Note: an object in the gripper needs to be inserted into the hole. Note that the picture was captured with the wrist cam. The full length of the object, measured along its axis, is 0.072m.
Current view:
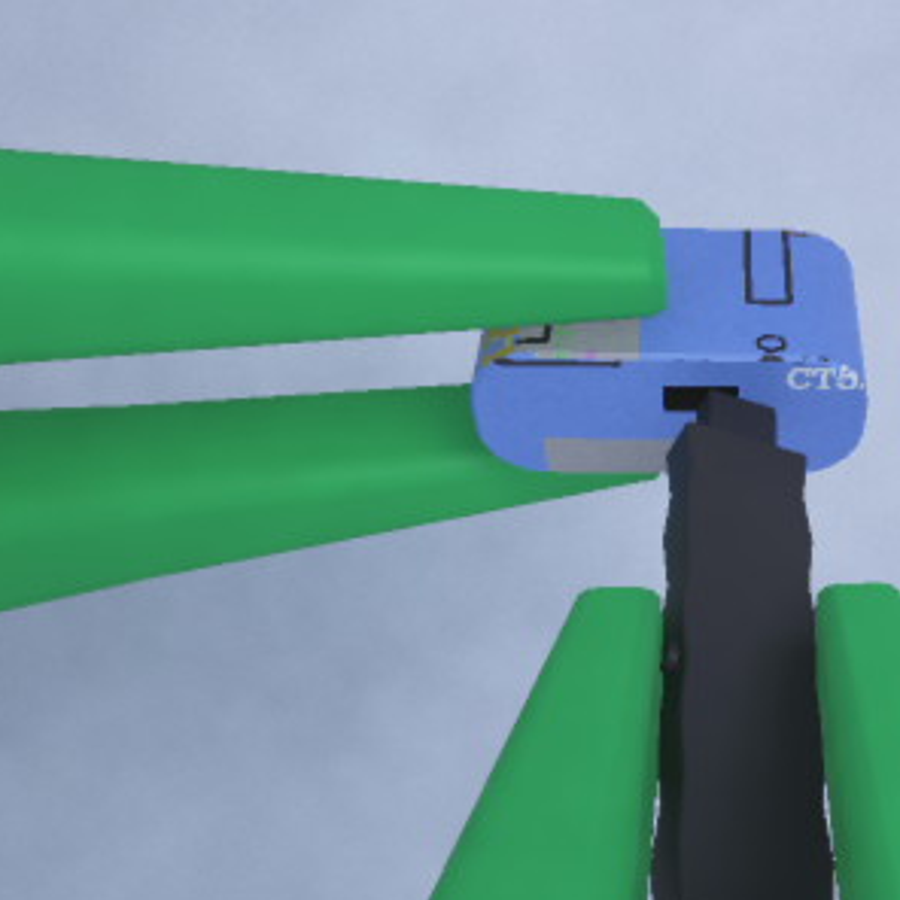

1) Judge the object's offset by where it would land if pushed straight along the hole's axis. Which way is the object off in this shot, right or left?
It's off to the right.
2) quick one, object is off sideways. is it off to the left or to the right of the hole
to the right
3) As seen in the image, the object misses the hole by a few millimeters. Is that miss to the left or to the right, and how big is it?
To the right, 3.5 mm
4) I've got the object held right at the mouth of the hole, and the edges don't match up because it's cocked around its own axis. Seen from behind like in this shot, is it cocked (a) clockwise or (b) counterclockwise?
a
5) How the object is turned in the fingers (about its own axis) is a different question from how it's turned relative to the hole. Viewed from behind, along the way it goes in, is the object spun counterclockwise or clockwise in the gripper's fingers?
clockwise
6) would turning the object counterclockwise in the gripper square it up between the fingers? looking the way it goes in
yes
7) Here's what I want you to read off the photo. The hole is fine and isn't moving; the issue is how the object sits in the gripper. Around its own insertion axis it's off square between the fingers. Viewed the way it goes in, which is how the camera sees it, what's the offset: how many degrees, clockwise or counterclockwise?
25 degrees clockwise
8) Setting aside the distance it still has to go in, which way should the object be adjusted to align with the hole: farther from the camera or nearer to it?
Nearer
